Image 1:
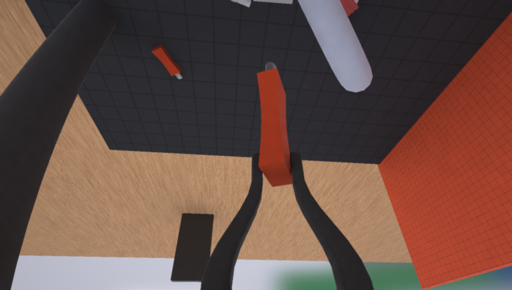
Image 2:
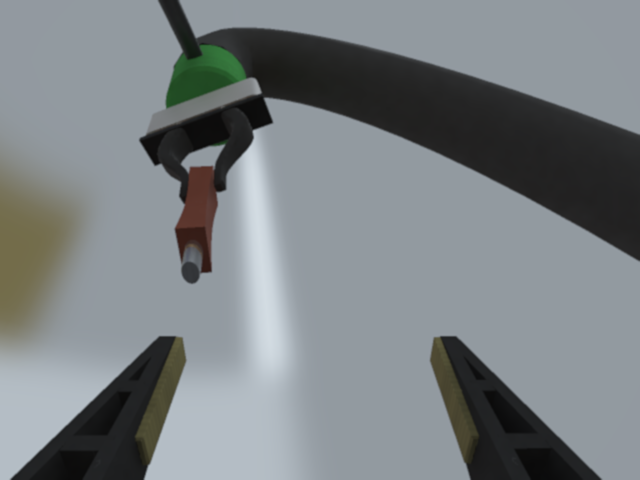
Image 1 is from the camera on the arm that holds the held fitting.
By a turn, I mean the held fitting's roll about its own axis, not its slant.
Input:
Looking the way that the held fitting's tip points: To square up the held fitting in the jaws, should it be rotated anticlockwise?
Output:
no
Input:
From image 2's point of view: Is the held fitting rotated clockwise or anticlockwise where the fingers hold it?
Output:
clockwise
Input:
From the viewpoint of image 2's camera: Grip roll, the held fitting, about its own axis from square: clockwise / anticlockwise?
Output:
clockwise
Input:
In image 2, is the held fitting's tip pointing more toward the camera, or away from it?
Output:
toward
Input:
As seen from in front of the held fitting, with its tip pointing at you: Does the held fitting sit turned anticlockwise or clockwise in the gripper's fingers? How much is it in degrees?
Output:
clockwise, 18°
